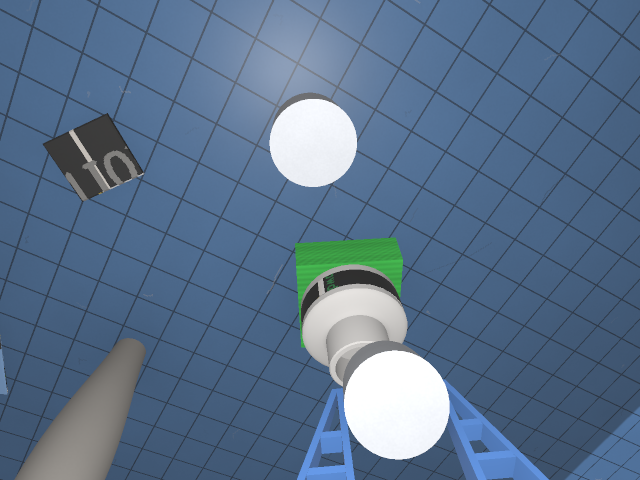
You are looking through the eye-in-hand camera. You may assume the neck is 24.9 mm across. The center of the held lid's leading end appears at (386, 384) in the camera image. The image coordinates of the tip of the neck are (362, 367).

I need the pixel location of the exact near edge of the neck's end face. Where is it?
(356, 343)
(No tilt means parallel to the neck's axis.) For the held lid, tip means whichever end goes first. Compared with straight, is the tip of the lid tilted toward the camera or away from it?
The tip is tilted 36° away from the camera.
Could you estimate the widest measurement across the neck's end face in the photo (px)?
64
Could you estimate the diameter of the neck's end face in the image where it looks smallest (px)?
46
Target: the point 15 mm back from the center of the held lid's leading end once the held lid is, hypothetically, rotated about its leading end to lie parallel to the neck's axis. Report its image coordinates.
(395, 420)
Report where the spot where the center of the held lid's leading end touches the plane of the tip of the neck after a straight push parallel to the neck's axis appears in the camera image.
(380, 362)
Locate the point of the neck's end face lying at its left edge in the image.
(331, 374)
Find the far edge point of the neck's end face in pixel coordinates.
(368, 388)
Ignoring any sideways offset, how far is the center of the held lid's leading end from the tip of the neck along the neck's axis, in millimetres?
11 mm
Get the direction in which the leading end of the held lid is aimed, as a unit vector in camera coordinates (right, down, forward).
[0.04, 0.12, 0.99]
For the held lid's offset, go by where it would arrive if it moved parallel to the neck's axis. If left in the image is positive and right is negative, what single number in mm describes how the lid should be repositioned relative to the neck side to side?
+7 mm
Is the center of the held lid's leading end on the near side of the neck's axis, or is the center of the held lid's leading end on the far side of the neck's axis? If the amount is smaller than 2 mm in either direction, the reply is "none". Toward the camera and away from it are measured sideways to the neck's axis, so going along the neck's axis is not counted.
none
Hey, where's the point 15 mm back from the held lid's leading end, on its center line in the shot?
(391, 394)
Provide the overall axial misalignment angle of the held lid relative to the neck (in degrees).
36
